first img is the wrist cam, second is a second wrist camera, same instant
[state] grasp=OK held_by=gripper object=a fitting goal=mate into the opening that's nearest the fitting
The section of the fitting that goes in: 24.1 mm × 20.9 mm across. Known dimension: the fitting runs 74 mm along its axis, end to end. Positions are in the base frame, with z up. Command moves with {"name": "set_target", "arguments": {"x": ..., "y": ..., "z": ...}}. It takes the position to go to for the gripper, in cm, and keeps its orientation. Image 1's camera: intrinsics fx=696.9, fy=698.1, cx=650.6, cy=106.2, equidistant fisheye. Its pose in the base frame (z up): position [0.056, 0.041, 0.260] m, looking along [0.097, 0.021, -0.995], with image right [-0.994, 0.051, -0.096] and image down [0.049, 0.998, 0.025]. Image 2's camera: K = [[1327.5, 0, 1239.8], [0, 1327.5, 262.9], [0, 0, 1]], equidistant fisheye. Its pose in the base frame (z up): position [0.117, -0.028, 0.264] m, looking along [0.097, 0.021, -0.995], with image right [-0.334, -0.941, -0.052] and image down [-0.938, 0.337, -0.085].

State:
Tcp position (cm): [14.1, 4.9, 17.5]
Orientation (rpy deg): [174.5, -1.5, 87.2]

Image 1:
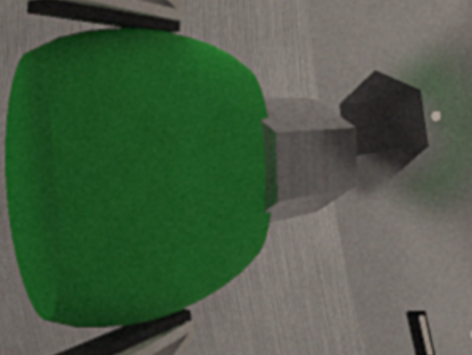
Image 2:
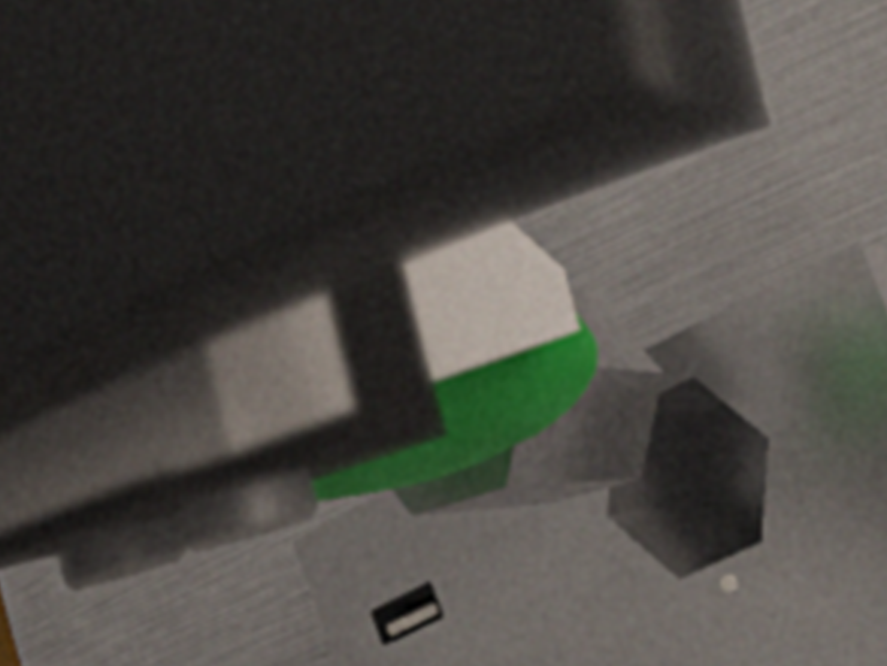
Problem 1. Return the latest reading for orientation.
[174.5, -1.5, 87.2]
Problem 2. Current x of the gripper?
14.1 cm
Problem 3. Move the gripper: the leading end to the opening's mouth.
{"name": "set_target", "arguments": {"x": 13.0, "y": 4.3, "z": 16.5}}
